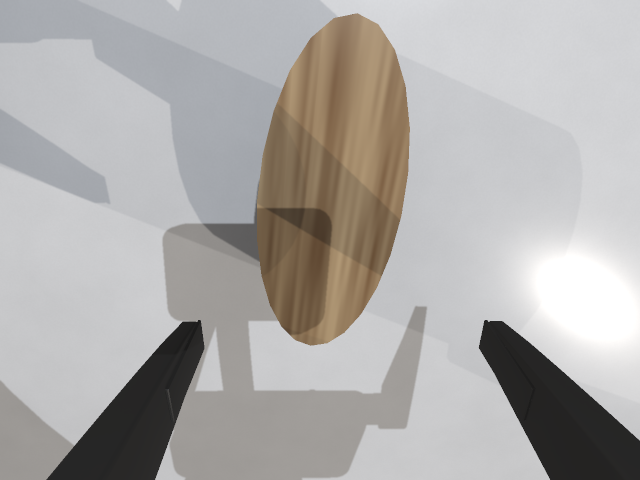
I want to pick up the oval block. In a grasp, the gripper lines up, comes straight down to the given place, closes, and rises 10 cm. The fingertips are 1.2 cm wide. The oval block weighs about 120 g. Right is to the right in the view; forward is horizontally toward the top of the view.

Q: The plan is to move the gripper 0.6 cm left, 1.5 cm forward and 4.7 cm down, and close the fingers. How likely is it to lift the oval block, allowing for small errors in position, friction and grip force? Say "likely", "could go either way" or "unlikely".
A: likely

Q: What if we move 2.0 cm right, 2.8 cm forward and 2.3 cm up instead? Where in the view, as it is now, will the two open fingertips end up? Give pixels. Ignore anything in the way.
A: (241, 301) and (603, 301)

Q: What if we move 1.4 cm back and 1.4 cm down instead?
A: (216, 340) and (461, 340)
